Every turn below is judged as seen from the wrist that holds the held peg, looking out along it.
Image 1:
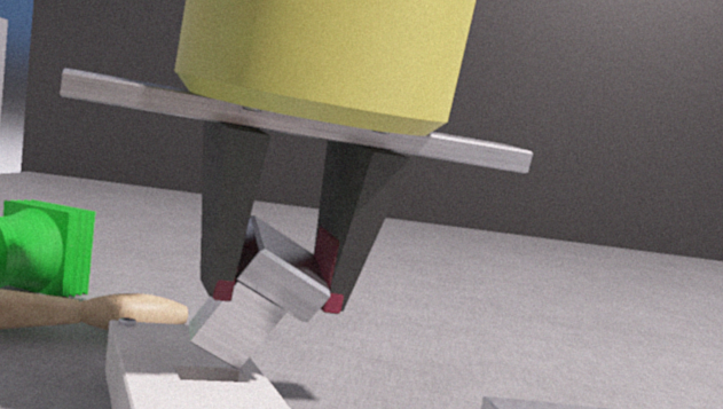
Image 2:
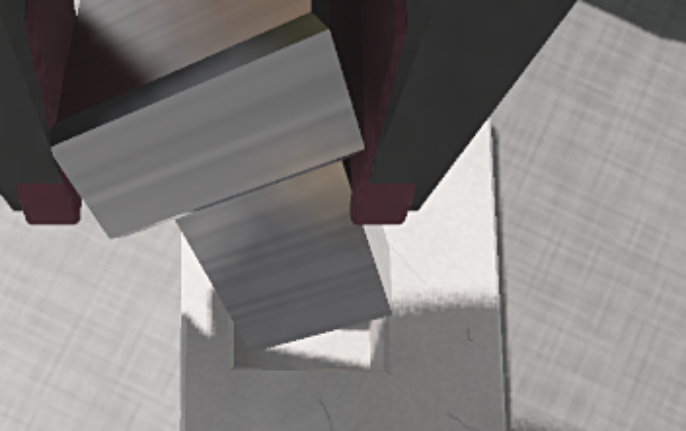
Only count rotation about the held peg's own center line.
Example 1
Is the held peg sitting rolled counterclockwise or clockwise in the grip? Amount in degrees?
Clockwise, 4°
